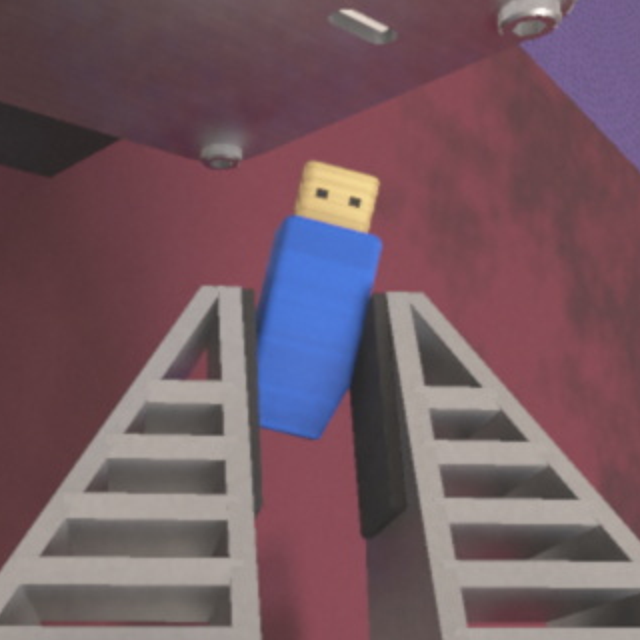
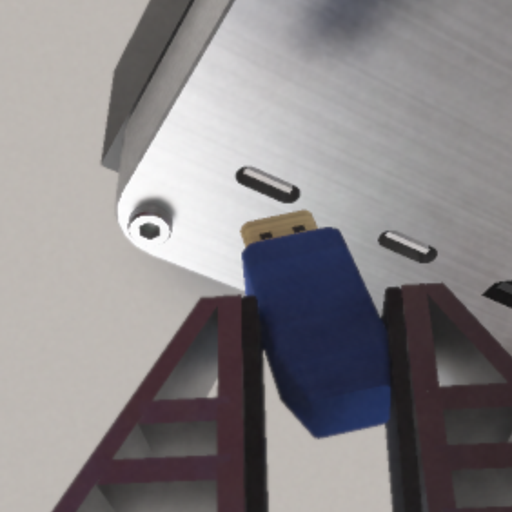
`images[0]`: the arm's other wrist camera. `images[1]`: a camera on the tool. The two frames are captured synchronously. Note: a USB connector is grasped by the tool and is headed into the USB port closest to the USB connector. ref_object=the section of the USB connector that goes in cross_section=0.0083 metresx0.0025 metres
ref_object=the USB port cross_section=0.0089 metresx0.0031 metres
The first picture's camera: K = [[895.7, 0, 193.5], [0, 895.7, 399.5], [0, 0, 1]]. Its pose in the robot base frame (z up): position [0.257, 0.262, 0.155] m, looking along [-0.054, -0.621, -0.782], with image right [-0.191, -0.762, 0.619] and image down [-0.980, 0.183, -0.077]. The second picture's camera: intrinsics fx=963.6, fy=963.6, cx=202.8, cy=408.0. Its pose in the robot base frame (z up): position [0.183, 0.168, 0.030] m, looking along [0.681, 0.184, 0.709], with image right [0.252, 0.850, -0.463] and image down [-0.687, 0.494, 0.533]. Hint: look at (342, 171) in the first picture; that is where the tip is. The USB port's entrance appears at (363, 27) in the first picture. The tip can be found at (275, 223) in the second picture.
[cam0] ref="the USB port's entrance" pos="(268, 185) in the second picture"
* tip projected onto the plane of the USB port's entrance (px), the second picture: (273, 147)
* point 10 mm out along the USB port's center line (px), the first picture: (364, 119)
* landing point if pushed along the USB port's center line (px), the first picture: (341, 53)
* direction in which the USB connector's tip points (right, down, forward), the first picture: [0.23, -0.97, 0.06]
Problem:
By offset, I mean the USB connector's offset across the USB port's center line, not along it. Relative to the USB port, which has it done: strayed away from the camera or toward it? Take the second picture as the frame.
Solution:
toward
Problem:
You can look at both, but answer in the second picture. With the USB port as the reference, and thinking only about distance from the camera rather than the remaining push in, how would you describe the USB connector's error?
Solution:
Closer to the camera than the target
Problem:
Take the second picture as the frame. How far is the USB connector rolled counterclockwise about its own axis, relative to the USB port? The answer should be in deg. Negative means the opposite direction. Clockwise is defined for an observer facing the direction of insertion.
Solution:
34
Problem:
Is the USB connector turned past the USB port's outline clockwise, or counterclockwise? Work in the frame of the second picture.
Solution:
counterclockwise
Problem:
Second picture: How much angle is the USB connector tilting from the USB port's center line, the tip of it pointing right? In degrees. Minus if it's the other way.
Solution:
-13
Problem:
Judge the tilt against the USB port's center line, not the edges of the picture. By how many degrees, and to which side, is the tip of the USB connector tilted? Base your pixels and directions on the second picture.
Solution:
13° to the left
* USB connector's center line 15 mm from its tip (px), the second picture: (310, 311)
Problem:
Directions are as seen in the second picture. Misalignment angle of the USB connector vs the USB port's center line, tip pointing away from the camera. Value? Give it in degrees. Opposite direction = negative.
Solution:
4
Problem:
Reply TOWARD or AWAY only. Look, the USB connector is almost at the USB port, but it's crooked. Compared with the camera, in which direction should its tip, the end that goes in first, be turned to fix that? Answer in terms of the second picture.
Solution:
TOWARD
